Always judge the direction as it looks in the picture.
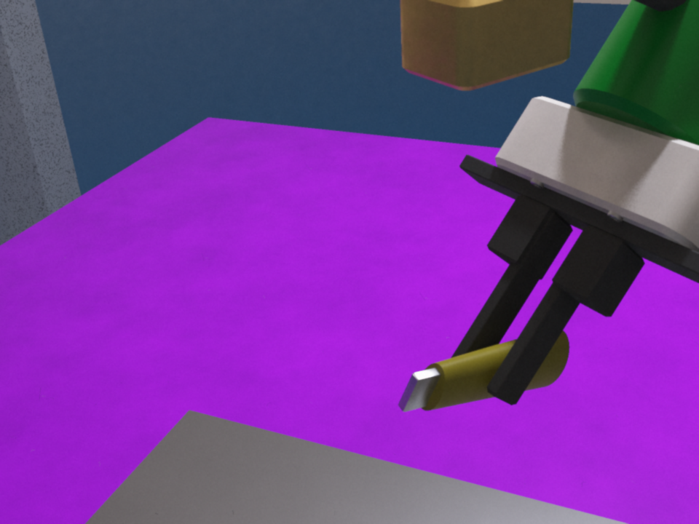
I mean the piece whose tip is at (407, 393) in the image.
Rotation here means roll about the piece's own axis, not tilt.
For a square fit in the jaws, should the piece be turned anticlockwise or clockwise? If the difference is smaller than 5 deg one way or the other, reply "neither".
Anticlockwise
